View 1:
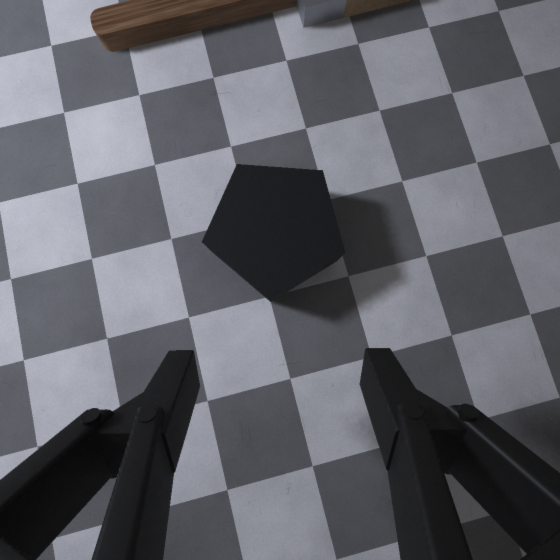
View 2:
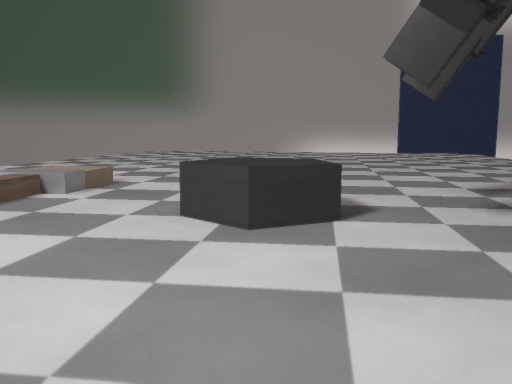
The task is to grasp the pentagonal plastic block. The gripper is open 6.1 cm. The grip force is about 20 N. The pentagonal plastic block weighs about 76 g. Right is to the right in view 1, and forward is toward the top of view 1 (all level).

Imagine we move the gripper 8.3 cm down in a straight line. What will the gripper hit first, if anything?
The table
